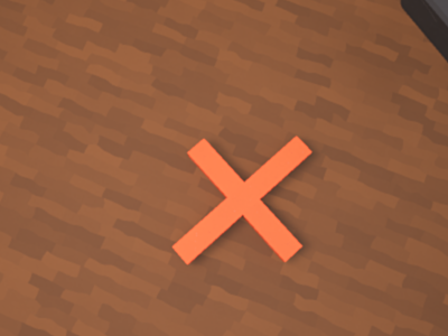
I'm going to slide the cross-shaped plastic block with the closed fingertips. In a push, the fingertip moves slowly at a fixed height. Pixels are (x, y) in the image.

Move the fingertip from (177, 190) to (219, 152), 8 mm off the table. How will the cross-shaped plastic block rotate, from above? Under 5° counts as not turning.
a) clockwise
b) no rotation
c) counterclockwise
a
